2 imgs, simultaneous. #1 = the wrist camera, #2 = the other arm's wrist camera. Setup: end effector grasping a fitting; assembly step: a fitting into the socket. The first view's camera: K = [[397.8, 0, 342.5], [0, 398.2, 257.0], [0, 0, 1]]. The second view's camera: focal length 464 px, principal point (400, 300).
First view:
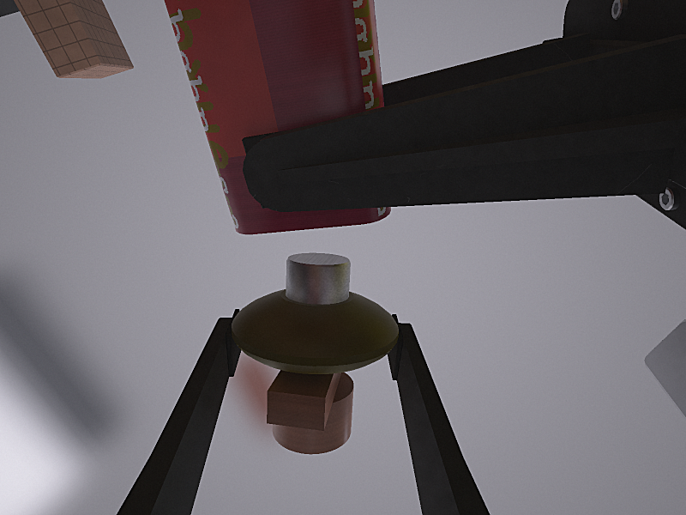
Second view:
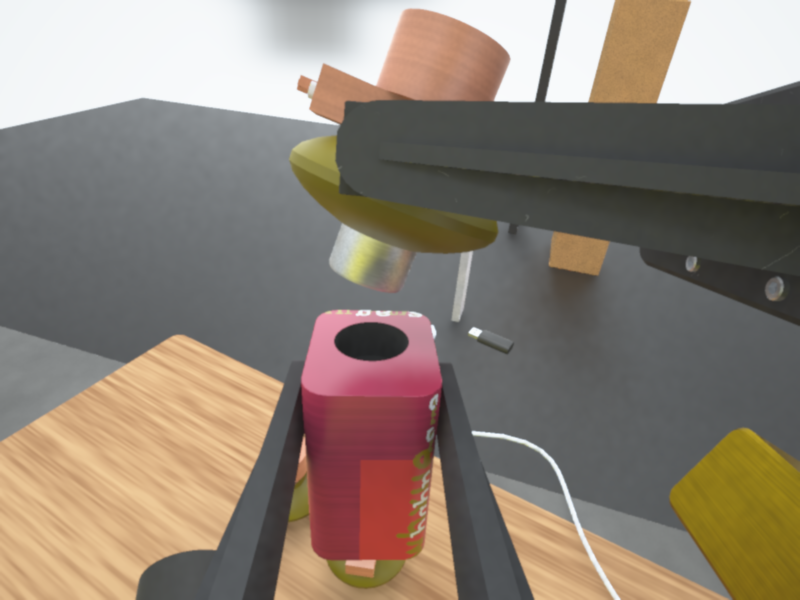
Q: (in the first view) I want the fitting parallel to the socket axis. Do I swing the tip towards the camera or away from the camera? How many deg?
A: towards, 16 deg
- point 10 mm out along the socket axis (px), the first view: (313, 235)
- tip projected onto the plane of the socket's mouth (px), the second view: (364, 339)
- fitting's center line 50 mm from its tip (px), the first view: (313, 401)
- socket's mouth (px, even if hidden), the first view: (306, 204)
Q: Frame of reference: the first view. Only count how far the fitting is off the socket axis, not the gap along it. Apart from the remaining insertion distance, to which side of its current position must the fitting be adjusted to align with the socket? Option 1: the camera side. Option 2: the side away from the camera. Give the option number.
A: 1
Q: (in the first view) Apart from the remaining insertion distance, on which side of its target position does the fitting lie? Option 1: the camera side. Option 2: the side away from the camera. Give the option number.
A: 2
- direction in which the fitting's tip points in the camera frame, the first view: [0.05, -0.98, -0.19]
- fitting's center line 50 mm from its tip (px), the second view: (438, 83)
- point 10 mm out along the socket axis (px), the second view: (372, 308)
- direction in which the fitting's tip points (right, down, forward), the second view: [-0.36, 0.89, 0.26]
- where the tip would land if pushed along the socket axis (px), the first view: (307, 202)
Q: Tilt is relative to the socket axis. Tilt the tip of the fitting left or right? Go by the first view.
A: Left
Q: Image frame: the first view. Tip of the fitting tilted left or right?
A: Right
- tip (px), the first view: (318, 258)
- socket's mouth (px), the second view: (371, 340)
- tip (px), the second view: (365, 276)
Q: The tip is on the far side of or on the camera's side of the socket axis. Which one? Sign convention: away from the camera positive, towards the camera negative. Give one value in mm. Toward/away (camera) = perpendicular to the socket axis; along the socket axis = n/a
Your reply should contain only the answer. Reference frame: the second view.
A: +0.3
